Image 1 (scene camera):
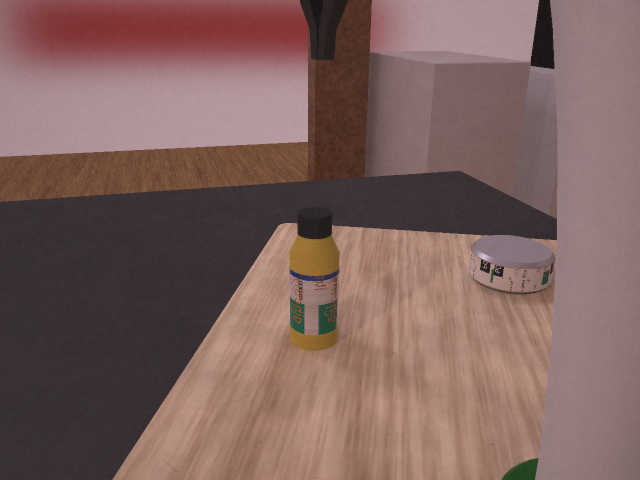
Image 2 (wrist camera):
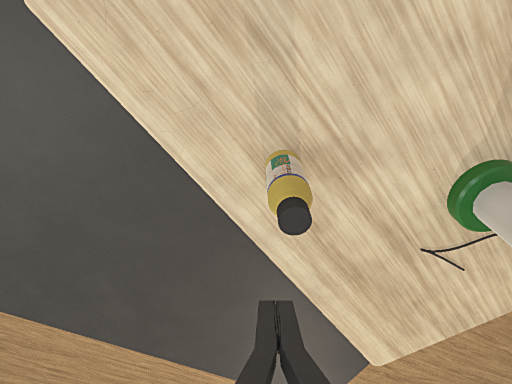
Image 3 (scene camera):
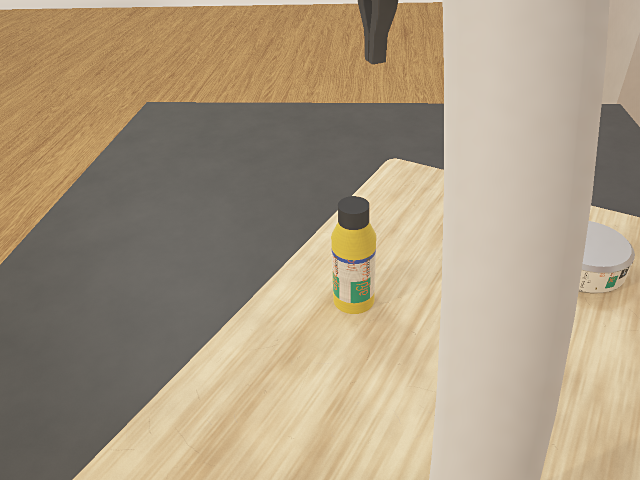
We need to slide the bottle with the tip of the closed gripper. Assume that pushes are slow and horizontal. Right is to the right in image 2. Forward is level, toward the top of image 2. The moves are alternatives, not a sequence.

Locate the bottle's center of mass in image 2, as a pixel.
(287, 186)

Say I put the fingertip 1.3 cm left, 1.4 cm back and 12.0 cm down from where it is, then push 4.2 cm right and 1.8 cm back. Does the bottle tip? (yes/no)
yes

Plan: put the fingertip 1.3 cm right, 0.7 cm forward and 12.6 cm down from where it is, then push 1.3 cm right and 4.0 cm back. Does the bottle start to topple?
Yes

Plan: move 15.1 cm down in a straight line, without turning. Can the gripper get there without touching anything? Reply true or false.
true

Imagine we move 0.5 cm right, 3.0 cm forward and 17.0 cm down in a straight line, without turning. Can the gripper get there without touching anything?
Yes

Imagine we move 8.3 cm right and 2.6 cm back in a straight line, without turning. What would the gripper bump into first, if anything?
Nothing
